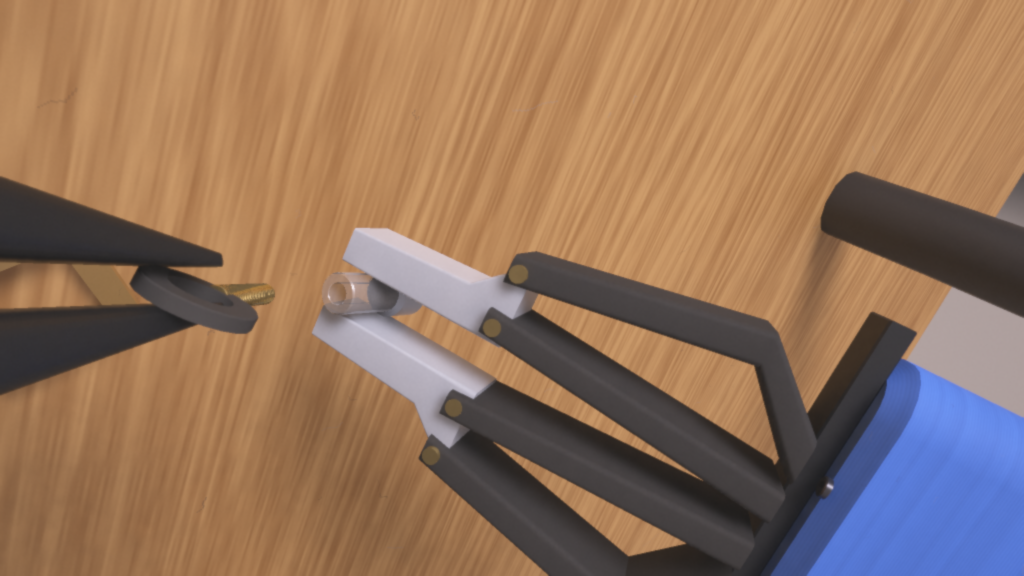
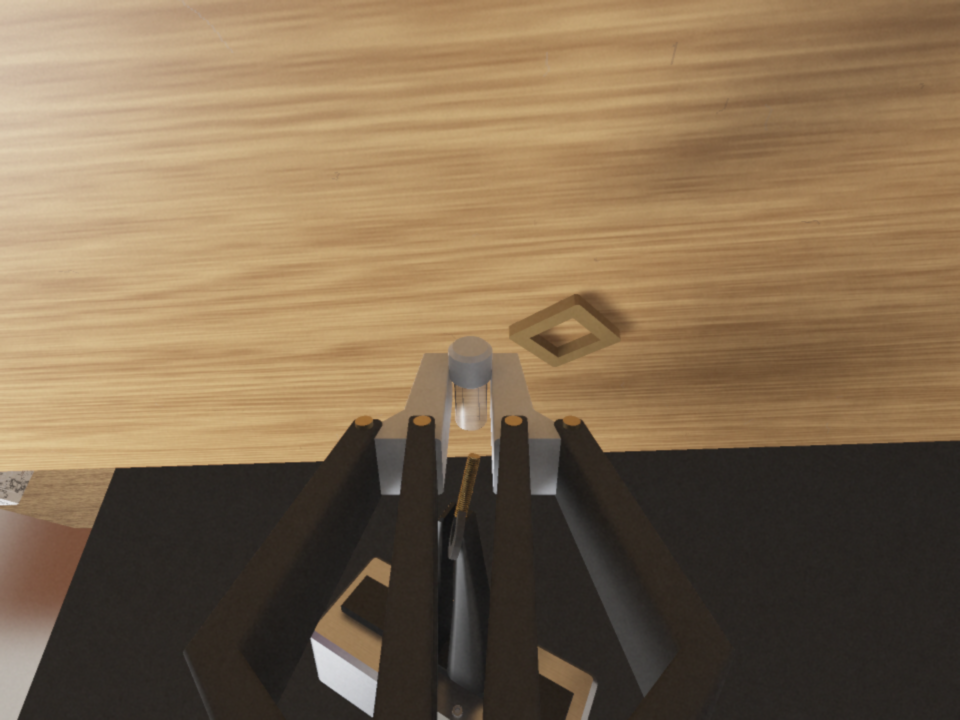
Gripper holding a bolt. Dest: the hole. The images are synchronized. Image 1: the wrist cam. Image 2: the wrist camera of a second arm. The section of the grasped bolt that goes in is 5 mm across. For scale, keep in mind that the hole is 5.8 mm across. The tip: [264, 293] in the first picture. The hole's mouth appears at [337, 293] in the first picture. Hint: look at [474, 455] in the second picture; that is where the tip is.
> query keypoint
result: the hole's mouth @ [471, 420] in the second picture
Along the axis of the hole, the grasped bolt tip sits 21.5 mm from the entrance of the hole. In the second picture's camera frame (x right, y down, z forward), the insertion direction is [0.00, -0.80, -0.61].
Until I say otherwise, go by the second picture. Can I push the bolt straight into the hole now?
No. Tilt the bolt's back end 13° right and 25° away from the camera, pivoting on its tip. Shift the bolt 1 mm left and 2 mm towards the camera. Then push it straight in.
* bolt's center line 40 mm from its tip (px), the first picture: [179, 300]
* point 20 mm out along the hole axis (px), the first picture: [278, 294]
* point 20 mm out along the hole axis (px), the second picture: [471, 457]
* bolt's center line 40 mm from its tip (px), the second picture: [453, 545]
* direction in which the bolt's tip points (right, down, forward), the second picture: [0.21, -0.96, -0.20]
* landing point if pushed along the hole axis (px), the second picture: [474, 415]
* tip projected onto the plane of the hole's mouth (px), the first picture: [329, 292]
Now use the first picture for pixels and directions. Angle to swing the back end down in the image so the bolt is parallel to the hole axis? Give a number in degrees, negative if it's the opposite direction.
-1
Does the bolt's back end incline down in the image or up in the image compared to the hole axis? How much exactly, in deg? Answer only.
down, 1°
